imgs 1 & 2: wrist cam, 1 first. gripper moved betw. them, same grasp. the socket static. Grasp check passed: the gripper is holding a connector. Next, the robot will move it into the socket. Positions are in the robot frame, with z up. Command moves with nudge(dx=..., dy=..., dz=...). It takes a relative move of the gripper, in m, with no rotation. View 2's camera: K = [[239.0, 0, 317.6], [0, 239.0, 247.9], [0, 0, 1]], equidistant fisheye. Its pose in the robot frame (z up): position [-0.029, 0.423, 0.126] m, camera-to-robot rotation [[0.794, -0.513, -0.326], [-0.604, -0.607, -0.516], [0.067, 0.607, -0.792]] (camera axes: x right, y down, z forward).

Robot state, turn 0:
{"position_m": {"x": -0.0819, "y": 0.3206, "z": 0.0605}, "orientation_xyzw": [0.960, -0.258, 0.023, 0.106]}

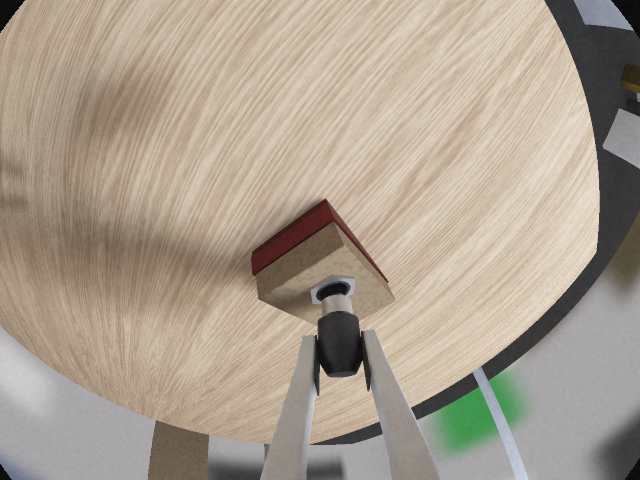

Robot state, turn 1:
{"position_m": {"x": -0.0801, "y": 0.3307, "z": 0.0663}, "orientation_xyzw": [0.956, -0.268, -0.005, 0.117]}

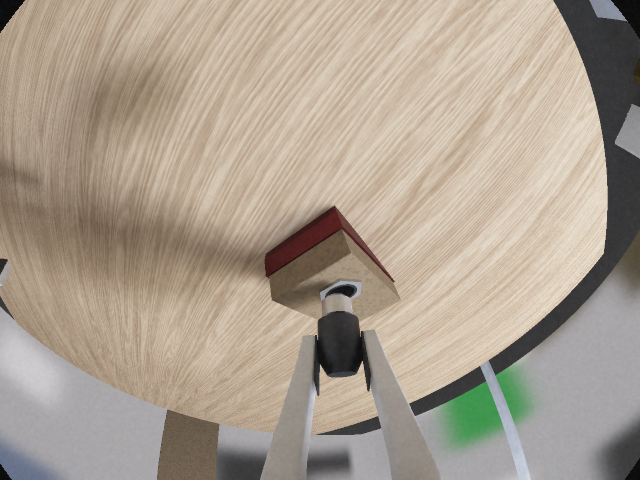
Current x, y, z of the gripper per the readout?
{"x": -0.0801, "y": 0.3307, "z": 0.0663}

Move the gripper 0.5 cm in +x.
nudge(dx=0.0050, dy=0.0000, dz=0.0000)

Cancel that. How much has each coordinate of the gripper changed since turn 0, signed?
{"x": 0.0018, "y": 0.0101, "z": 0.0058}
